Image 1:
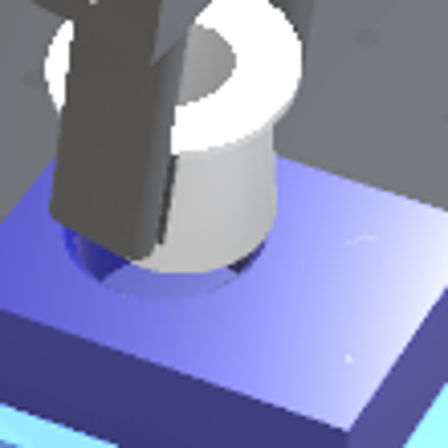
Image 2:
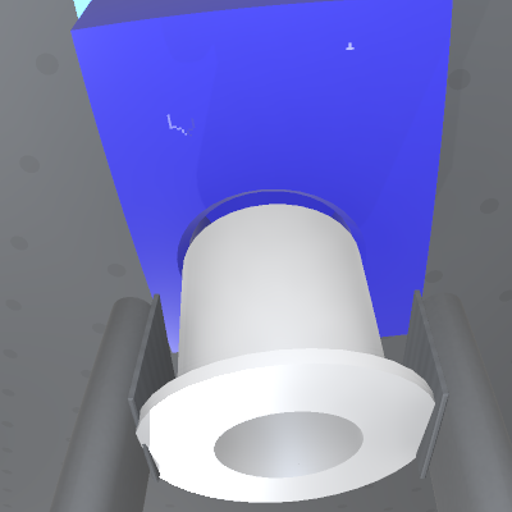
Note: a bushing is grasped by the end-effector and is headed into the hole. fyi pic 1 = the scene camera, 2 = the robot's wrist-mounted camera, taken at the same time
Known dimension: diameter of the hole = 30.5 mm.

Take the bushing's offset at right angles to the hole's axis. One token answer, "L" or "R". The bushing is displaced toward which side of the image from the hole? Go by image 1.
R

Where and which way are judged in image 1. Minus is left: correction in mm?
-3.6 mm

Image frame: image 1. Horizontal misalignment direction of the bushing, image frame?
right

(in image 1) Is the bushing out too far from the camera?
No

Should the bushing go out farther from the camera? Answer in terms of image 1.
Yes

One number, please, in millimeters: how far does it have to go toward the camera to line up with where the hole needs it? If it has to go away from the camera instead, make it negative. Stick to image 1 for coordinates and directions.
-2.4 mm

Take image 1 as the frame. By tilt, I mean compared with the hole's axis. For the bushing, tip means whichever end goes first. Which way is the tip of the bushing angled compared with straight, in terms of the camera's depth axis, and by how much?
Away from the camera, 2°

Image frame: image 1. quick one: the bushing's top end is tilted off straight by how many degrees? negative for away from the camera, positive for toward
+2°

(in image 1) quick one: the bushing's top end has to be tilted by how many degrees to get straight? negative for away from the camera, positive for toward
-2°
